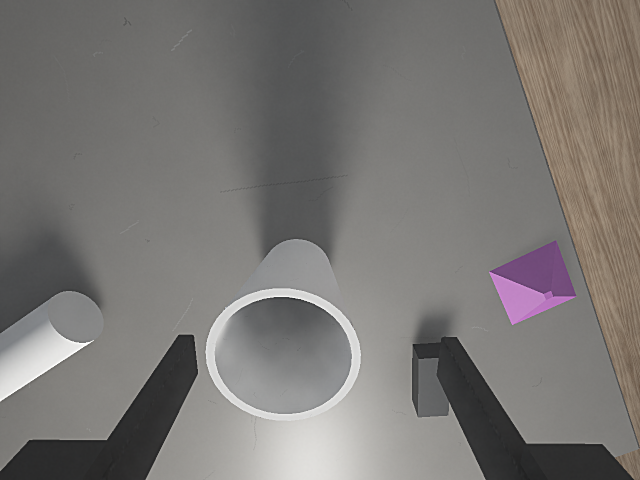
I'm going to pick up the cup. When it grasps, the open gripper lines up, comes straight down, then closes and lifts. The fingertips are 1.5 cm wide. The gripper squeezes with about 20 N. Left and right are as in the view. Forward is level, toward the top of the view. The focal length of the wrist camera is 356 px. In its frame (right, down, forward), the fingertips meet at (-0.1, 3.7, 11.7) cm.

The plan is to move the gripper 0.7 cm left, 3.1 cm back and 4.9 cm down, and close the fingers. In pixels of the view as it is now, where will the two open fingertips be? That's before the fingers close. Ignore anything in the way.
(222, 347) and (384, 348)

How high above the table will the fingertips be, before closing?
6.1 cm

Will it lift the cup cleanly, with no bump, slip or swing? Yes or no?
Yes

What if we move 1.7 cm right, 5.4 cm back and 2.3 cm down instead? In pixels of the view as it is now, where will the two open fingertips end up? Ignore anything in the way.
(267, 426) and (448, 428)

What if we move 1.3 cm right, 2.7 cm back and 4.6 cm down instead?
(263, 343) and (429, 345)
